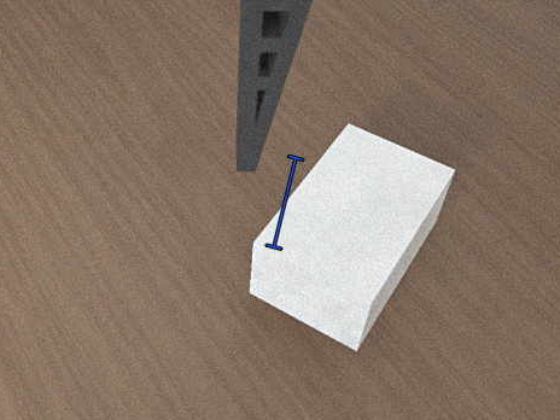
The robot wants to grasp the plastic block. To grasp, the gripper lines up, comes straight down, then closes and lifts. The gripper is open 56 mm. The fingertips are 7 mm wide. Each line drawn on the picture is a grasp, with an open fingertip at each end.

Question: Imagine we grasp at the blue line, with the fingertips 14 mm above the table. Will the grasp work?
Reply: No.
